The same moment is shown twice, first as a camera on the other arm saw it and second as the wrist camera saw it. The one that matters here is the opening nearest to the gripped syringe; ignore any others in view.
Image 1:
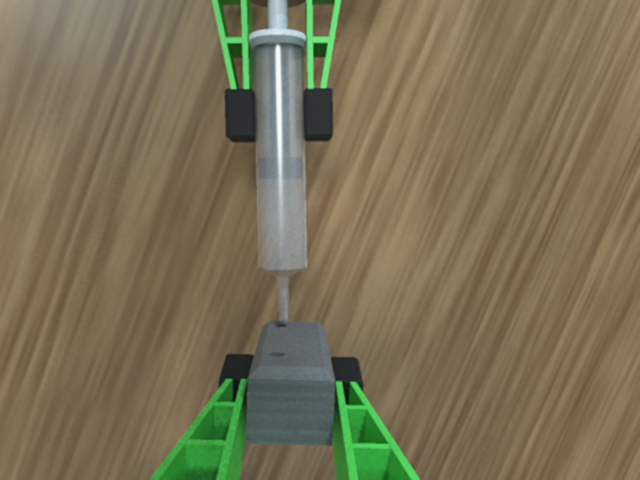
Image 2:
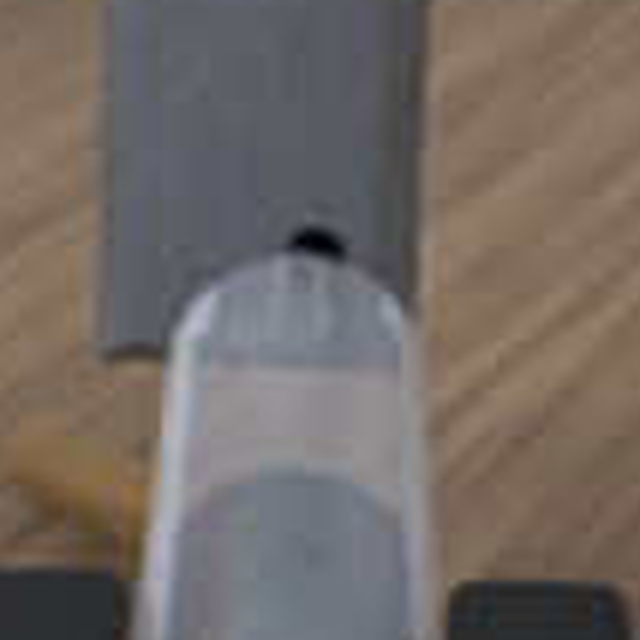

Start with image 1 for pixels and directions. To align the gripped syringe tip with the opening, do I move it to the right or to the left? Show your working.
Tip at [283, 320], opening at [280, 325]
Gap along the axis ≈ 1.6 mm
Pushed straight in, it lands at [283, 325]
Its miss has a component of 3.0 px to the right
Scale that way ≈ 3.19 px/mm
Offset = 3.0 / 3.19 = 0.9 mm
=> Left
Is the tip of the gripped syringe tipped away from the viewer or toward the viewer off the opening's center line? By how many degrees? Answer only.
0 degrees
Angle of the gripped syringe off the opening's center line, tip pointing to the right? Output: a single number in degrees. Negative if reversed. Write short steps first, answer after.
Tip at [283, 320]
50 mm back along its center line: [280, 160]
If it were straight, that would be at [289, 160]
The difference has a component of 8.9 px to the left
At about 3.25 px/mm, that's 8.9 / 3.25 = 2.7 mm
Its rear end leans asin(2.7 / 50) = 3° that way, so its tip points to the right
=> 3
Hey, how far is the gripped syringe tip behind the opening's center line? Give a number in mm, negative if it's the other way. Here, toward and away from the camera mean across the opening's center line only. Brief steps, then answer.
Image 1: tip at [283, 320], opening at [280, 325]
Image 2: tip at [300, 271], opening at [316, 256]
Let g be the gap along the axis, d the offset away from image 1's camera, and s the offset to the right in image 1
s ≈ 0.9 mm
In image 1 it looks 1.6 mm out along the axis: 0.98 g + 0.22 d = 1.6
In image 2 it looks 1.1 mm out along the axis: 0.36 g + 0.92 d + 0.14 s = 1.1
Solving: g = 1.5 mm, d = 0.5 mm
=> 0.5
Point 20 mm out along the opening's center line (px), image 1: [282, 262]
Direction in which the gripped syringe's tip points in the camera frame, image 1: [0.01, 1.00, 0.07]
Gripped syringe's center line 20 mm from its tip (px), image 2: [295, 397]
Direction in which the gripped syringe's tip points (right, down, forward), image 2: [-0.03, -0.27, 0.96]
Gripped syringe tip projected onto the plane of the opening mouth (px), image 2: [301, 262]
